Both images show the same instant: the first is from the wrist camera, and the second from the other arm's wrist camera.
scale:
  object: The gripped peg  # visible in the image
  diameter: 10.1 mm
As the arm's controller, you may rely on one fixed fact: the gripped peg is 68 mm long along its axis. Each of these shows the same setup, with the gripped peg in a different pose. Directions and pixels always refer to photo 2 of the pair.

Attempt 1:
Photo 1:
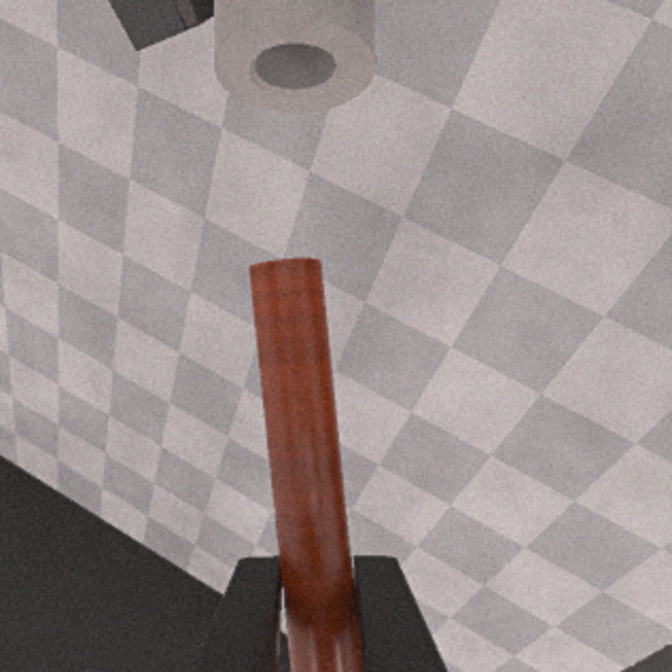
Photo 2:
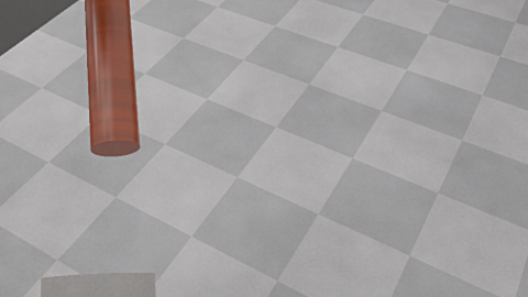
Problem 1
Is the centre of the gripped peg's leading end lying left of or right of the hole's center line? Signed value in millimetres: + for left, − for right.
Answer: -3.7
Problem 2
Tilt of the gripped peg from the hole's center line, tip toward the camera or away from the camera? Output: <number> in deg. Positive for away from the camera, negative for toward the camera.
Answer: -7
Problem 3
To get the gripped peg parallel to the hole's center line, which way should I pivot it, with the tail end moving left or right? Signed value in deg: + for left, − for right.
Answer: -2
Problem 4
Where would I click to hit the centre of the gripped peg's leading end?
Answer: [115, 148]
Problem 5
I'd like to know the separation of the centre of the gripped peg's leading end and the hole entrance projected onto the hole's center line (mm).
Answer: 24.5 mm

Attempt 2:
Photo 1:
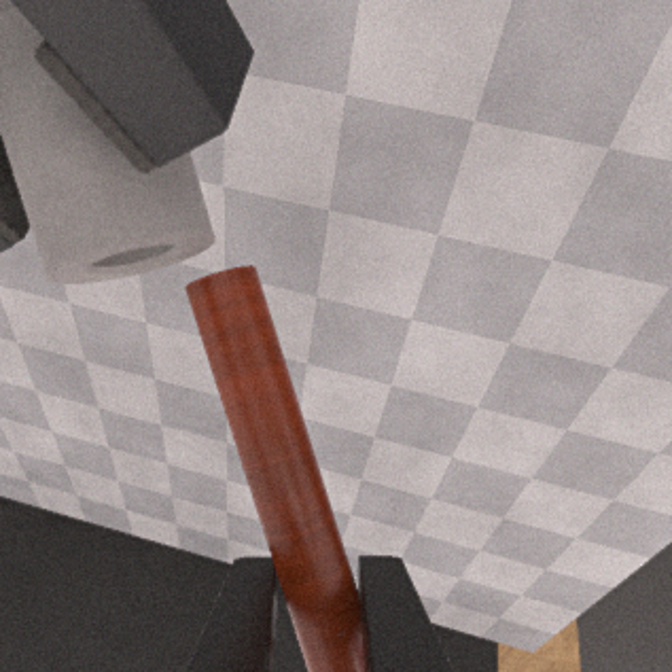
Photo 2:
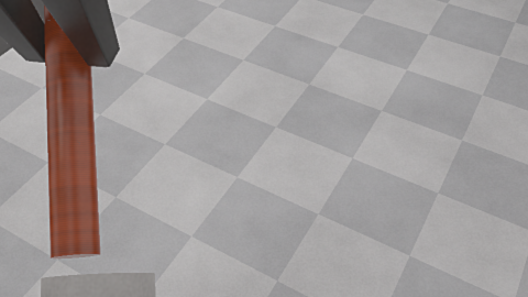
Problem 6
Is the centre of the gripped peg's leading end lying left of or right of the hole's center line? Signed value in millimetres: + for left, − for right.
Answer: 4.3
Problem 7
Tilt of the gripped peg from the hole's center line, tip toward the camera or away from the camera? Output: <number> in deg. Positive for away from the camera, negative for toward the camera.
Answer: 0
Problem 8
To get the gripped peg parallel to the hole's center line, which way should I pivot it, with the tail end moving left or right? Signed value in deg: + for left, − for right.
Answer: -2
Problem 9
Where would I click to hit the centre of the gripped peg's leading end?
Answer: [75, 256]
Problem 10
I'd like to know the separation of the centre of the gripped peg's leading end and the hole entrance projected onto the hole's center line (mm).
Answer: 4.4 mm
